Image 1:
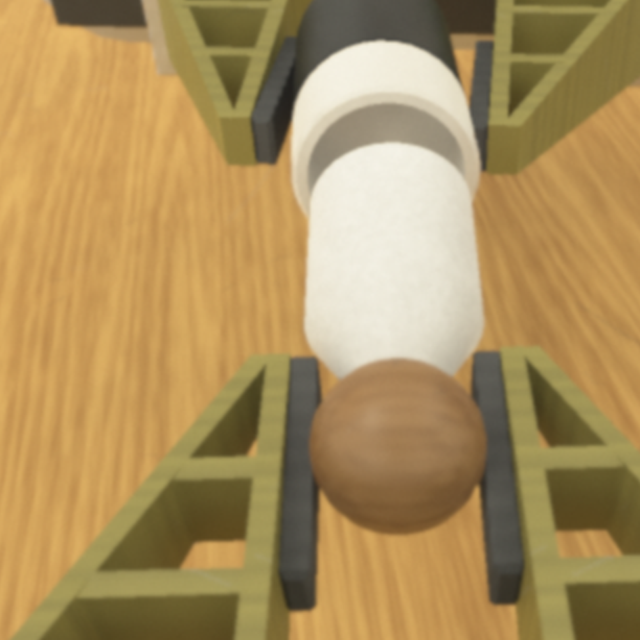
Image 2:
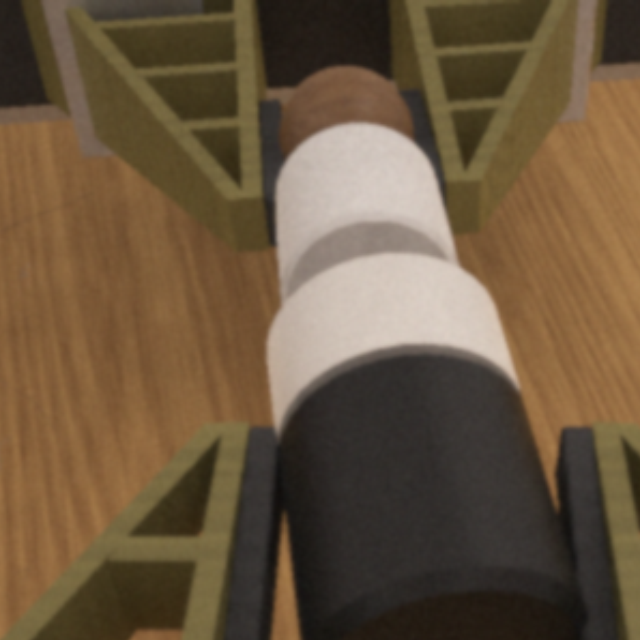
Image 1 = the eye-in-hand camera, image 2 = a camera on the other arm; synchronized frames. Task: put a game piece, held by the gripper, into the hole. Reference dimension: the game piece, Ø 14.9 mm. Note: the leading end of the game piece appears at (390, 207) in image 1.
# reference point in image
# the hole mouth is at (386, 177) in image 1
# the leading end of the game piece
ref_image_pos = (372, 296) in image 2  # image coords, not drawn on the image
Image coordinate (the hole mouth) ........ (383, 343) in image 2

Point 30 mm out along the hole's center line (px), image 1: (408, 387)
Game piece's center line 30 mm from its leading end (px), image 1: (398, 472)
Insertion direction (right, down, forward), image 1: [-0.06, -0.70, 0.71]
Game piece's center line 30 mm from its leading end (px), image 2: (345, 127)
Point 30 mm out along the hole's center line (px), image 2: (338, 125)
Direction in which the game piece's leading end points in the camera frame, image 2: [0.12, 0.71, -0.70]
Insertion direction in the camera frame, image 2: [0.16, 0.79, -0.60]
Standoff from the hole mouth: 5.4 mm
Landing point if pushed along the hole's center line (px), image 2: (382, 342)
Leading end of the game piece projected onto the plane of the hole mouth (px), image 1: (387, 176)
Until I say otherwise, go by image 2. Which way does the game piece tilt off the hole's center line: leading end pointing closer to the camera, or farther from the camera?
Closer
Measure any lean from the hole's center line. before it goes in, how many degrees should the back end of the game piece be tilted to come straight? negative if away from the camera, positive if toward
+8°
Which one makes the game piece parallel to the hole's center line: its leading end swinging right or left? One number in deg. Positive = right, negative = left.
1
